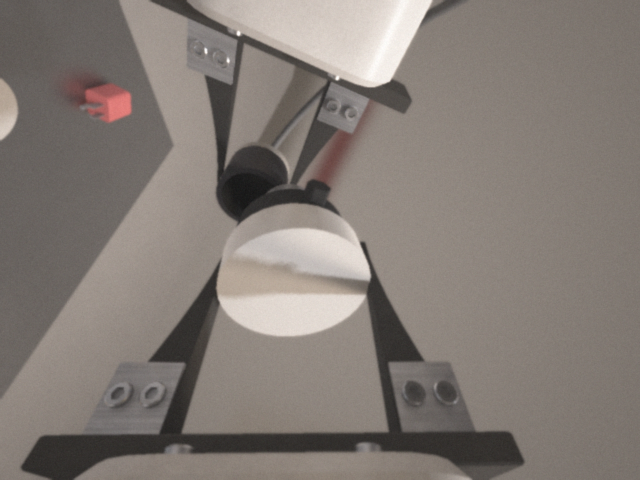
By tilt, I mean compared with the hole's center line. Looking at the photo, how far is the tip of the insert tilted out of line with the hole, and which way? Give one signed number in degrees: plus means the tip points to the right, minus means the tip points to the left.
-6°

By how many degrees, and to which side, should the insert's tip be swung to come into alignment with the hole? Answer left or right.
6 degrees, right
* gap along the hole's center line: 6 mm
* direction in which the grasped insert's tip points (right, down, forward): [-0.14, -0.60, 0.79]
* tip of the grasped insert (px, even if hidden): [288, 208]
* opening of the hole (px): [250, 199]
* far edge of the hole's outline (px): [246, 220]
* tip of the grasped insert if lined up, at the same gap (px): [248, 204]

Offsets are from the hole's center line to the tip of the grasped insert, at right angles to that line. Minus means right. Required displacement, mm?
20 mm

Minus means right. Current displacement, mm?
-20 mm

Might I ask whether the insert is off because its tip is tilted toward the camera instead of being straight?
No

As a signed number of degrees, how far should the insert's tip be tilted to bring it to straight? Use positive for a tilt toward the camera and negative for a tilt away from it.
+6°
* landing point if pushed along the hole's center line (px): [289, 203]
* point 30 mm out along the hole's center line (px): [238, 235]
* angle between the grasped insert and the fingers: 8°
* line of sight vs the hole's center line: 35°
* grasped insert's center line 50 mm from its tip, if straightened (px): [279, 283]
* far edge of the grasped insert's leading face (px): [283, 230]
